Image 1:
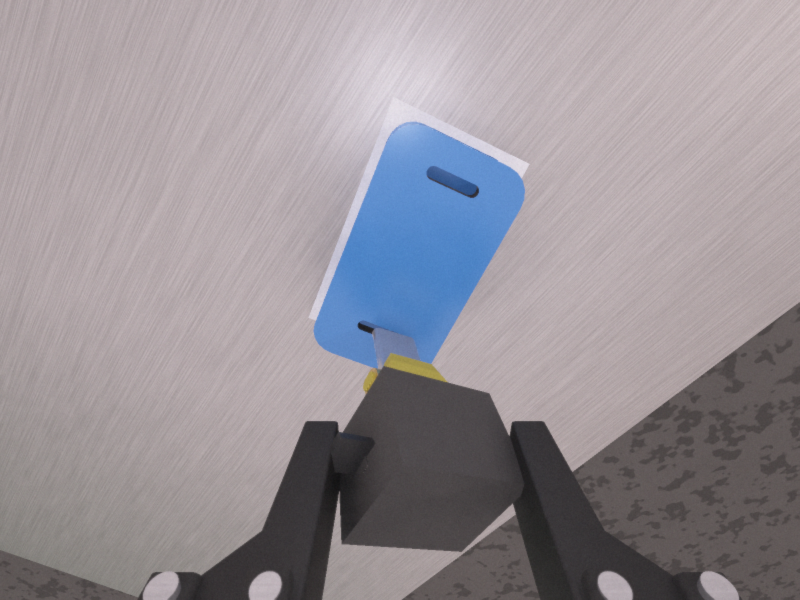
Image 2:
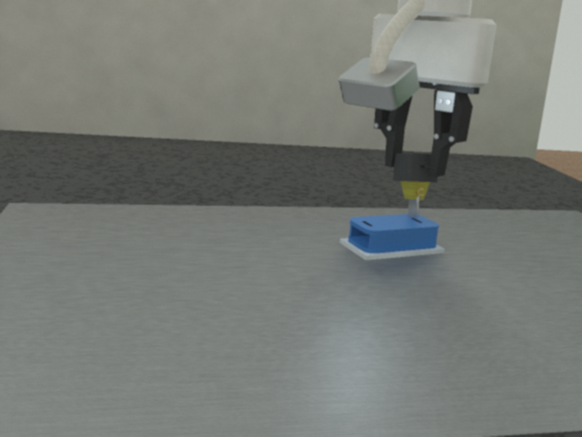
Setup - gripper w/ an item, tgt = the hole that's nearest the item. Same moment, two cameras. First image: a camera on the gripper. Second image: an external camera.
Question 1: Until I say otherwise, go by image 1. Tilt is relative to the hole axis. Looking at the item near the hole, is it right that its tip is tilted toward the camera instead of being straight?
Yes
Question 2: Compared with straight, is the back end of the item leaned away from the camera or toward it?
Away from the camera
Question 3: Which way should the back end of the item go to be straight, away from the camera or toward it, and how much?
Toward the camera, 7 degrees.
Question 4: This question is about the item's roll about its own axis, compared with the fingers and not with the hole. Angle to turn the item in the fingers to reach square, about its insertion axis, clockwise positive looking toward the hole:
-27°
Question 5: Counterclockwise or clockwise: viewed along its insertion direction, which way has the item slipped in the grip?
It has slipped clockwise in the grip.
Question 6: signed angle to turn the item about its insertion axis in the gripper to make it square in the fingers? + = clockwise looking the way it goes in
-27°
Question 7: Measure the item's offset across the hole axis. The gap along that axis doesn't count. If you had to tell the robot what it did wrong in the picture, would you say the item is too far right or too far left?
I'd say it's too far right.
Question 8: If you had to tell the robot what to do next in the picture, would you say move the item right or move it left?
I'd say move it left.
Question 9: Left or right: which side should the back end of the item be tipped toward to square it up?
Left
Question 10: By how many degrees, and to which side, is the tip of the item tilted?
10° to the left
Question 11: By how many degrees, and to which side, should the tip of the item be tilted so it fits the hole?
10° to the right
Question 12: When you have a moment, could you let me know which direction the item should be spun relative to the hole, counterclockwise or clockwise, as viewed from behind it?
Counterclockwise
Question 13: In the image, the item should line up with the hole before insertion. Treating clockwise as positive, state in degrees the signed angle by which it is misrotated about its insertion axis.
+3°
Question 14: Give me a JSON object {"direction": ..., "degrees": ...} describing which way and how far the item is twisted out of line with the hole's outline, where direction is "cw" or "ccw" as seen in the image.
{"direction": "cw", "degrees": 3}
